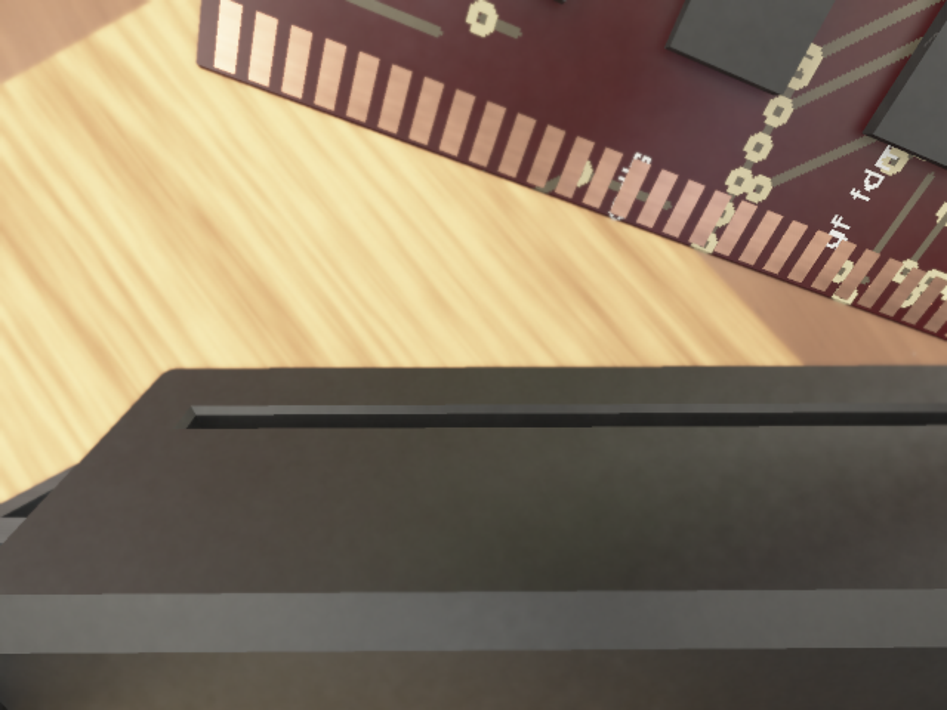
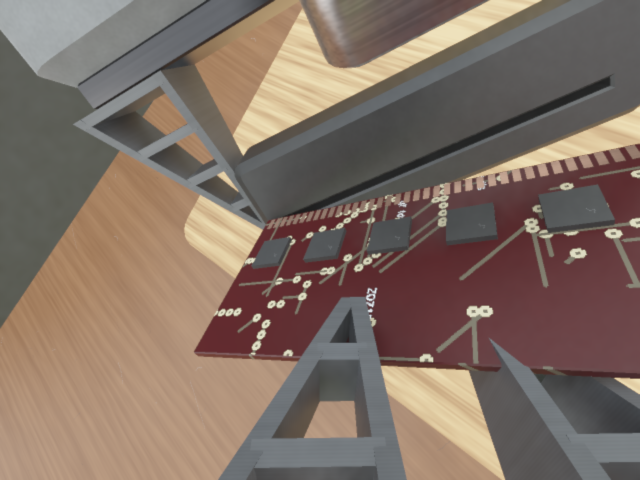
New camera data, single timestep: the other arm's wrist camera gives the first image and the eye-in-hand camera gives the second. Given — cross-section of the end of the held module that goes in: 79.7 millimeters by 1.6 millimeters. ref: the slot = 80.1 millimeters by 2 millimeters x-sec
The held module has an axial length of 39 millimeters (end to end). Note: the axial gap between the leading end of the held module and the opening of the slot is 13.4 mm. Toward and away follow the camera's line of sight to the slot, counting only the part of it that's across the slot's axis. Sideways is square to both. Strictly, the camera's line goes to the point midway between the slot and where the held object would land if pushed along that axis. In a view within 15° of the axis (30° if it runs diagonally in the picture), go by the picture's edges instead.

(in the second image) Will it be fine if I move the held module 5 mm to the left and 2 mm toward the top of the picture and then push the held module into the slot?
No. That move goes the wrong way. Swing the held module's back end 15° to the right and 13° toward the top of the picture, pivoting on its leading end. Shift the held module 5 mm to the right and 2 mm toward the top of the picture. Then slide it straight in.
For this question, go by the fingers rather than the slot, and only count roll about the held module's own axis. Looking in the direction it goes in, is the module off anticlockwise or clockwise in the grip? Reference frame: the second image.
anticlockwise
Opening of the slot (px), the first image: (647, 415)
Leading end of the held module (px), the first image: (762, 273)
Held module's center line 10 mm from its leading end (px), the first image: (851, 132)
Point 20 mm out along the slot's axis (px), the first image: (702, 179)
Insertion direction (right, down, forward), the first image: [0.00, 0.85, 0.53]
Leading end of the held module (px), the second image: (417, 192)
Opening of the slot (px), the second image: (428, 160)
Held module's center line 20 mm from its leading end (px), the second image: (409, 261)
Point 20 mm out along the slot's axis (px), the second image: (455, 195)
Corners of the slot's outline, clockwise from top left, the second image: (287, 216), (604, 80), (604, 89), (290, 222)
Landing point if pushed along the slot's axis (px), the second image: (404, 168)
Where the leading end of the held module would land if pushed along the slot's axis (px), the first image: (715, 417)
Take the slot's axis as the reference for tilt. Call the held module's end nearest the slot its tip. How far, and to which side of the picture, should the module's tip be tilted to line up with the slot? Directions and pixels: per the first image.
14° to the right
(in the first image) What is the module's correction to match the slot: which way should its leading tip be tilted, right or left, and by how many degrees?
Right, 14 degrees
